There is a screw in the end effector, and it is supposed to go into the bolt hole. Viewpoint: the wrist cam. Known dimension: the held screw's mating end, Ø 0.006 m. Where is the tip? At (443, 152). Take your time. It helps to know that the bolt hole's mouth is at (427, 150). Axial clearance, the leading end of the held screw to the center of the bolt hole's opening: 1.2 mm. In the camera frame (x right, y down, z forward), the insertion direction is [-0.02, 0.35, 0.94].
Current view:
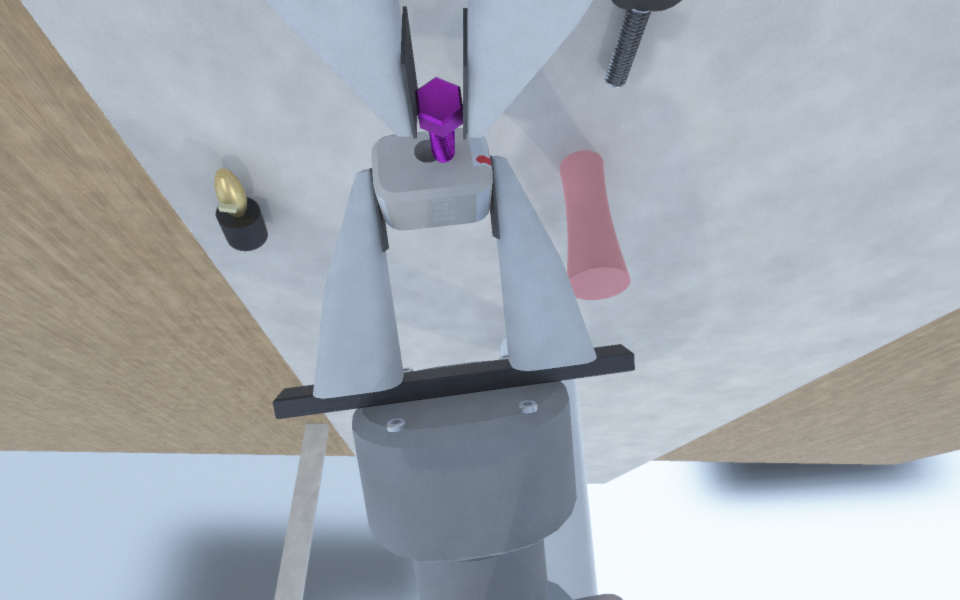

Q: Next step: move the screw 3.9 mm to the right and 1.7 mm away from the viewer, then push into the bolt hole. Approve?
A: No. That move goes the wrong way. Swing the screw's back end 13° away from the viewer, pivoting on its tip. Move the screw 3.9 mm to the left and 1.7 mm away from the viewer. Then slide it straight in.
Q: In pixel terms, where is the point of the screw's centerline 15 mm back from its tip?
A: (440, 122)
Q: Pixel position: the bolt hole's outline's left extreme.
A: (413, 152)
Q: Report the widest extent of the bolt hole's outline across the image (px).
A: 28 px
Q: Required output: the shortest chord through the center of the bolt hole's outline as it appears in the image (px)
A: 23 px
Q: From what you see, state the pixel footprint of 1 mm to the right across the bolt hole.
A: 3.9
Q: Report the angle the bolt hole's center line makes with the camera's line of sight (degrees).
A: 38°
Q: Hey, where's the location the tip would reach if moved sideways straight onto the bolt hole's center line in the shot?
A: (427, 147)
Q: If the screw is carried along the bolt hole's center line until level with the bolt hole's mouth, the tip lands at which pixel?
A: (443, 155)
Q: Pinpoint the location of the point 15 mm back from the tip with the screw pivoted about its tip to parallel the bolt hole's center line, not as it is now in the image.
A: (440, 109)
